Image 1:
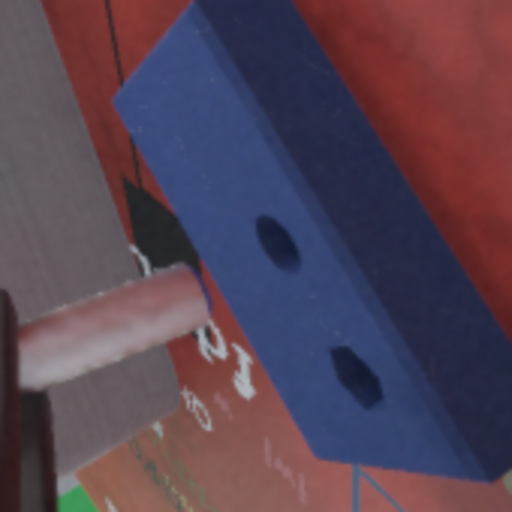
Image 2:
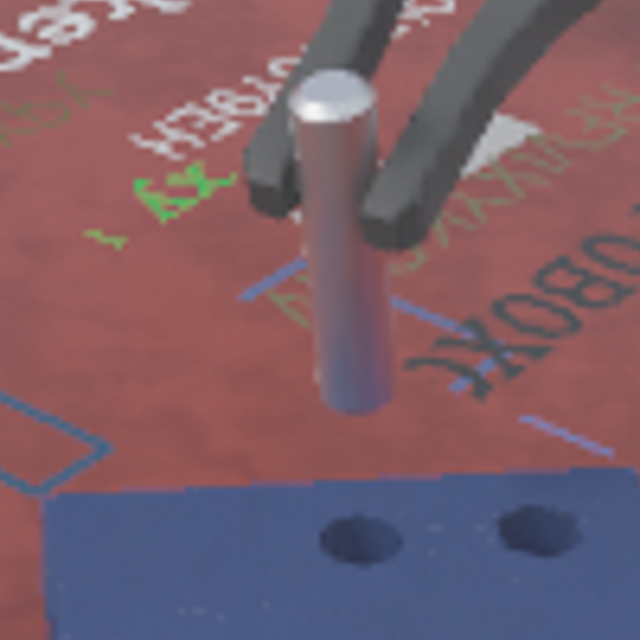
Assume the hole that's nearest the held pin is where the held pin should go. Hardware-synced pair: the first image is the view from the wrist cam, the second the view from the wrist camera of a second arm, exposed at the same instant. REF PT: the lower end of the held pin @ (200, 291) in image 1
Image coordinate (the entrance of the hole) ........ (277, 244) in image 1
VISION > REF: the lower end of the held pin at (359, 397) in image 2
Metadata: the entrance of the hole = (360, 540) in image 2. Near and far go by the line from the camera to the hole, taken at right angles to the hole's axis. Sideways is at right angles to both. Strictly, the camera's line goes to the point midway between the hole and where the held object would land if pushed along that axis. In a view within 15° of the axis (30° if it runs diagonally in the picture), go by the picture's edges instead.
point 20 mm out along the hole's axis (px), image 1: (130, 328)
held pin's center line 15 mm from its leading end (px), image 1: (68, 341)
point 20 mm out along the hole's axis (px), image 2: (372, 347)
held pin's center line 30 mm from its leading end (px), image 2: (333, 105)
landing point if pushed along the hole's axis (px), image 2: (352, 514)
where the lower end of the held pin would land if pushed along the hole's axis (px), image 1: (293, 238)
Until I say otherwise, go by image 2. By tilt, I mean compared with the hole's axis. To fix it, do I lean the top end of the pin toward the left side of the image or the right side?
Right side
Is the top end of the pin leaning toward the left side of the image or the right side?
Left side
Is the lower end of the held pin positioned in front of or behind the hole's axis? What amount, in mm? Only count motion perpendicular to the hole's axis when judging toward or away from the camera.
behind, 4 mm
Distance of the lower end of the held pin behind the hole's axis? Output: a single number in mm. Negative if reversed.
4
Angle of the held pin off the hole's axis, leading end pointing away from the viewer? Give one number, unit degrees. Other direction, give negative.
6
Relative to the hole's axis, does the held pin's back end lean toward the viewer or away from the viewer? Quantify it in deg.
toward, 6°
